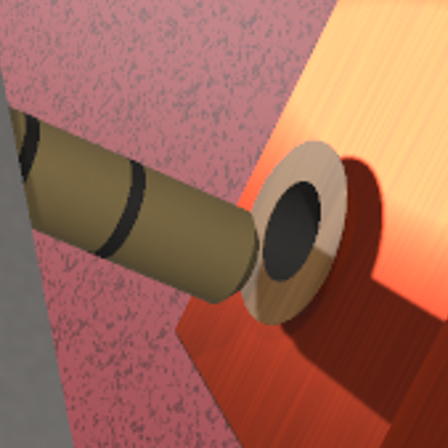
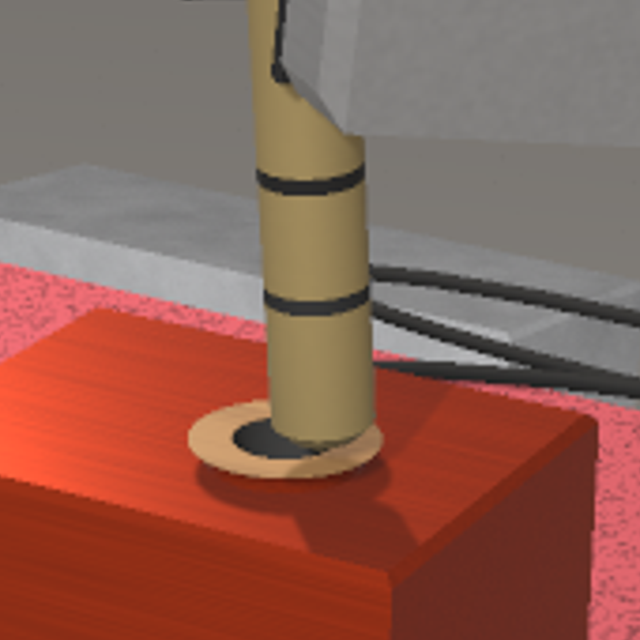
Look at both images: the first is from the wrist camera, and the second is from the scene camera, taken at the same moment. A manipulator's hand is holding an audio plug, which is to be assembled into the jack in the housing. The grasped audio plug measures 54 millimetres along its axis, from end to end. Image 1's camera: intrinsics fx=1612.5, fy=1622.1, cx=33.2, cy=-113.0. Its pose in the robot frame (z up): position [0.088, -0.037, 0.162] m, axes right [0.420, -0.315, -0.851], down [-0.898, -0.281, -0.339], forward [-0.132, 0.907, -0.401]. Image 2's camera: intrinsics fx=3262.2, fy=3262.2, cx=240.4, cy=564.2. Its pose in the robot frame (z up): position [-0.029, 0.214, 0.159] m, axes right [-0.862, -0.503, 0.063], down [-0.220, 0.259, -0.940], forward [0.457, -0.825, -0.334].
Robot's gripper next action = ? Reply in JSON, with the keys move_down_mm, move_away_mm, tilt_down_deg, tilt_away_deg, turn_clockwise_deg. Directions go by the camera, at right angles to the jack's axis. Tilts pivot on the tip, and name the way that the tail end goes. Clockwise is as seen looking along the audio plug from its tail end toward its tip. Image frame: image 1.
{"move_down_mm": -2.9, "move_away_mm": -2.2, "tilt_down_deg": 3, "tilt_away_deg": -2, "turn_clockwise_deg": 0}
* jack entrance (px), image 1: (291, 231)
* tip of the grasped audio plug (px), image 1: (240, 261)
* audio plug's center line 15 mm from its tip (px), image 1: (36, 174)
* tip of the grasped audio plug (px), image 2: (323, 433)
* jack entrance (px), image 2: (285, 438)
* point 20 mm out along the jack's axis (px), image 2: (286, 127)
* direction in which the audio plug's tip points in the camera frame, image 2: [0.06, 0.89, 0.45]
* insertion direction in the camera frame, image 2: [0.00, 0.90, 0.44]
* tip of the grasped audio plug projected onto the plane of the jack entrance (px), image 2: (323, 457)
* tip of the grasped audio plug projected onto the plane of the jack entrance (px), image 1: (261, 268)

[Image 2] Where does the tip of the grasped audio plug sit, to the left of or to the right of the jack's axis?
right

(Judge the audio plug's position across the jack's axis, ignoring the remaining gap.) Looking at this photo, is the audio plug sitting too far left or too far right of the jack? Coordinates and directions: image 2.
It's sitting too far right.
